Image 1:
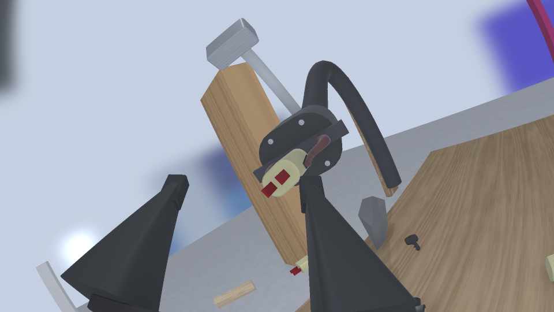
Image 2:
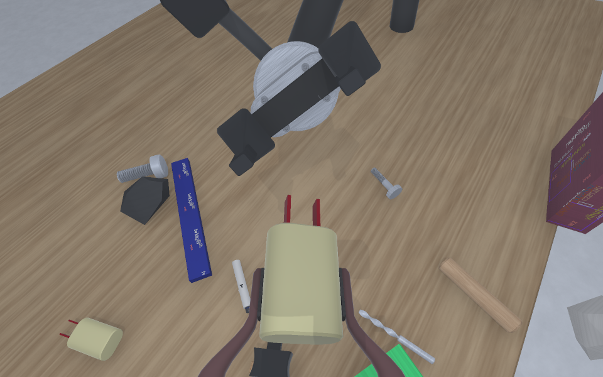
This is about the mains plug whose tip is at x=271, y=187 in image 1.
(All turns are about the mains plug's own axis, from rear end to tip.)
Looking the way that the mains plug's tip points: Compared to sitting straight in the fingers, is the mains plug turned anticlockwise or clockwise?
Clockwise
